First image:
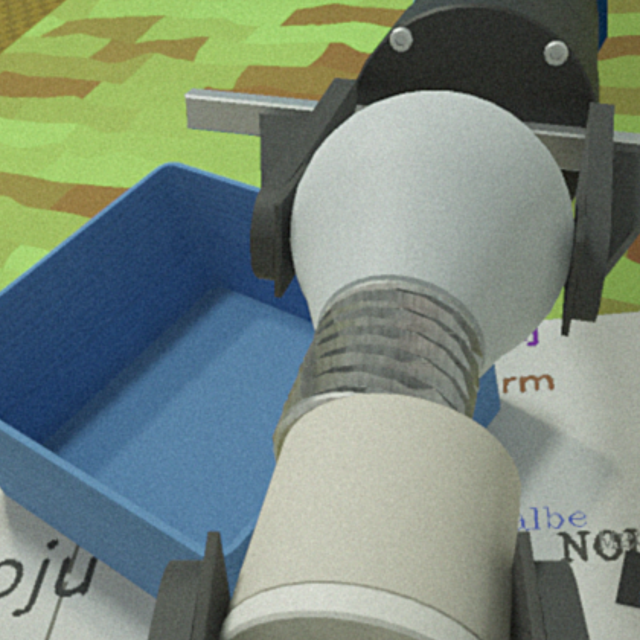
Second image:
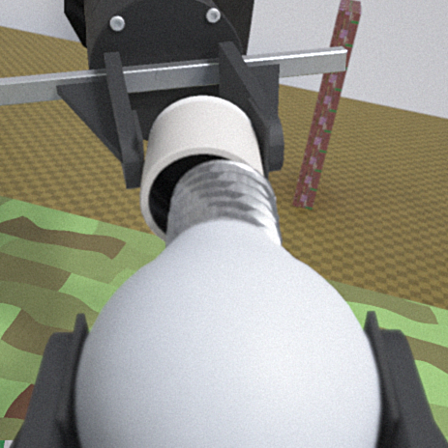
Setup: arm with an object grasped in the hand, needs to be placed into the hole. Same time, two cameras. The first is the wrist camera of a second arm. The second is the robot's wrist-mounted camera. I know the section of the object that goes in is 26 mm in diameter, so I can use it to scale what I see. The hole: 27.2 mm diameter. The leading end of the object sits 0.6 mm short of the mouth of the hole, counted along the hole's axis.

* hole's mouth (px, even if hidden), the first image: (399, 478)

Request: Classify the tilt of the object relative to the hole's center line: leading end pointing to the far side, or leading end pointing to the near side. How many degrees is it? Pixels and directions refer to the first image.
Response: near side, 1 degree

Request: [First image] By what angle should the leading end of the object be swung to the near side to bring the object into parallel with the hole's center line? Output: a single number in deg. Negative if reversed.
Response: -1
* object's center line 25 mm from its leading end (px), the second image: (224, 268)

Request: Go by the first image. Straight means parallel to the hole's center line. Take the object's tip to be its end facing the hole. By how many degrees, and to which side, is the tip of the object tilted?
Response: 2° to the left

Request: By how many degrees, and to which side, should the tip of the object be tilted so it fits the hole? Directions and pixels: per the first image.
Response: 2° to the right
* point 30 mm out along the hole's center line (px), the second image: (204, 280)
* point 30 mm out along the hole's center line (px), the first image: (429, 329)
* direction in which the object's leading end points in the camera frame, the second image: [0.02, -0.51, 0.86]
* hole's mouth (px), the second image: (203, 202)
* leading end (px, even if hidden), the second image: (222, 202)
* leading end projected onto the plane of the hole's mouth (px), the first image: (363, 473)

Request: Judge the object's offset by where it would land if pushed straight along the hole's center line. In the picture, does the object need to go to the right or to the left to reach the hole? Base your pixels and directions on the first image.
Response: It needs to go to the right.

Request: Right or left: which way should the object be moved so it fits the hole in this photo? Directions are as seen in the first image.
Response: right
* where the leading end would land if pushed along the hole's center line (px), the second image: (222, 201)
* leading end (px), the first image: (363, 470)
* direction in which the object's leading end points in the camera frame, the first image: [-0.21, 0.61, -0.76]
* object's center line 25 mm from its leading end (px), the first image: (398, 348)
